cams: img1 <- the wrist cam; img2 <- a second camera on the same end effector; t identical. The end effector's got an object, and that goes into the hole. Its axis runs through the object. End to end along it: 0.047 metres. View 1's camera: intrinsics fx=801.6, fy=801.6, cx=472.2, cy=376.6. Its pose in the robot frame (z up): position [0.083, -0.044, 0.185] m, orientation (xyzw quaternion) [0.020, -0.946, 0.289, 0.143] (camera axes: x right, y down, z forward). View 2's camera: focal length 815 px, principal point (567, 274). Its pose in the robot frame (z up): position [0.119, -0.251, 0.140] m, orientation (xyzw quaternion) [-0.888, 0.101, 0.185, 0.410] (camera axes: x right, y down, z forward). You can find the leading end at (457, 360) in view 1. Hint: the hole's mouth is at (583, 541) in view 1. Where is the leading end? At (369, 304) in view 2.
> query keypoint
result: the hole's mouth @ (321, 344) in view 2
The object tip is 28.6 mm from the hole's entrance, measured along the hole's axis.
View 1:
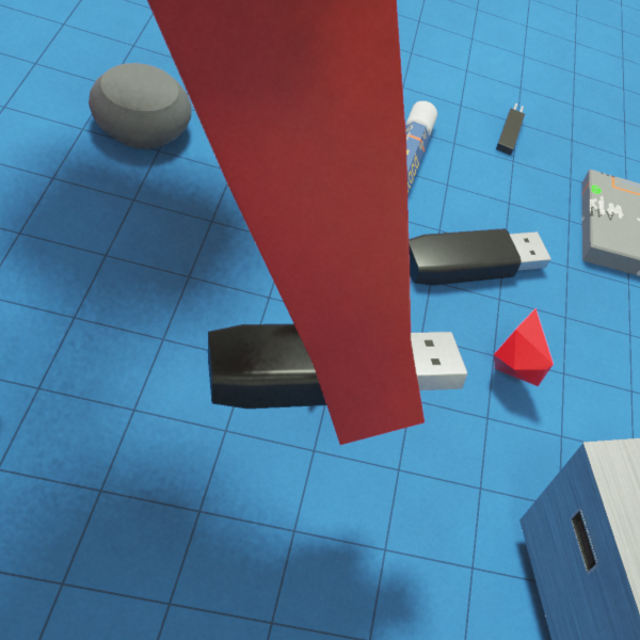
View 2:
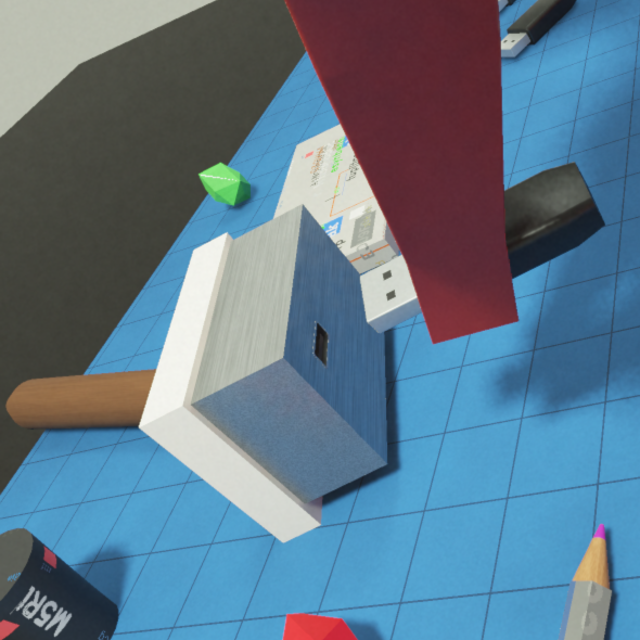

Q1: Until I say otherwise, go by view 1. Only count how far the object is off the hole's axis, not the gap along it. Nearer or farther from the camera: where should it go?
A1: farther
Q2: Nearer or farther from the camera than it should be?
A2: nearer
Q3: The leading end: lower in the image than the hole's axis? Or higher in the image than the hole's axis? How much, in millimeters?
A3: Higher, 39.0 mm
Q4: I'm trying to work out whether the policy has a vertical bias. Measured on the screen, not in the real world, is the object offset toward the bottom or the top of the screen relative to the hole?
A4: Top
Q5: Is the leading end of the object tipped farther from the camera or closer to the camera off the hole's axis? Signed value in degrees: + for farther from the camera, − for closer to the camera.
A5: 0.0
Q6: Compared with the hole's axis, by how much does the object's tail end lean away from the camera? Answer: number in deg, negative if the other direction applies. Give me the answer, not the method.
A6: 0.0
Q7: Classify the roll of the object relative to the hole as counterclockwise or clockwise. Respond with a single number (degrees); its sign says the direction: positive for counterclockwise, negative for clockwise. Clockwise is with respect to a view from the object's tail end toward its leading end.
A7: 12.2
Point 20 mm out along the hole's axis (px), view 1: (497, 551)
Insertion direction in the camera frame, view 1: [0.93, -0.03, 0.36]
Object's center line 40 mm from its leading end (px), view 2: (557, 209)
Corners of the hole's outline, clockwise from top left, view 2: (316, 321), (328, 334), (326, 366), (314, 354)
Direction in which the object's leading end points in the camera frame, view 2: [-0.89, 0.44, 0.10]
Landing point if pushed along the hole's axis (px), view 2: (240, 369)
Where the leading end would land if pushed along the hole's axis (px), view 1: (584, 356)
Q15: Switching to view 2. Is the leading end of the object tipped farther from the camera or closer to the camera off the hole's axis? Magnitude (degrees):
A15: 0.0°
